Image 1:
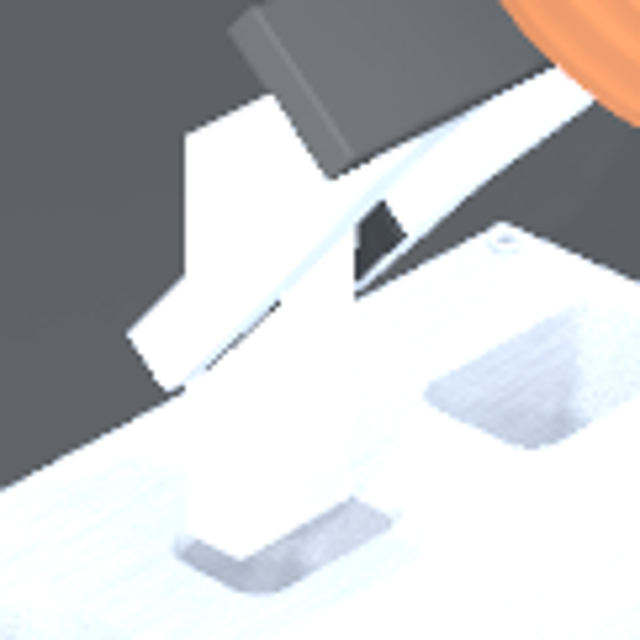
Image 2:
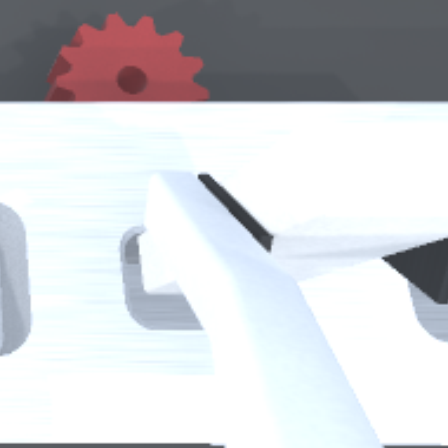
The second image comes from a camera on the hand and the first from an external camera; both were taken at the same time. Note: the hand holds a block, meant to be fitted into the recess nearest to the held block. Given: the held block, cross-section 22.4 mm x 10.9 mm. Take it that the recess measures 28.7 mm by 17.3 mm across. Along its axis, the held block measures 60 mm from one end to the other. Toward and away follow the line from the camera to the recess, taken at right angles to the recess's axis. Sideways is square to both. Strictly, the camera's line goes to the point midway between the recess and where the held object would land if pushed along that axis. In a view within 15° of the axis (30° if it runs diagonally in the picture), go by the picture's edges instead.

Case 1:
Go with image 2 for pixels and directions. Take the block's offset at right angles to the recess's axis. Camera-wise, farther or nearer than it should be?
Nearer
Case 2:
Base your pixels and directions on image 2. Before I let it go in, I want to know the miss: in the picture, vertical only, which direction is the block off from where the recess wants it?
Up
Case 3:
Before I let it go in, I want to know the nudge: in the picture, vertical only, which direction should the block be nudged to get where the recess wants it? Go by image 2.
Down
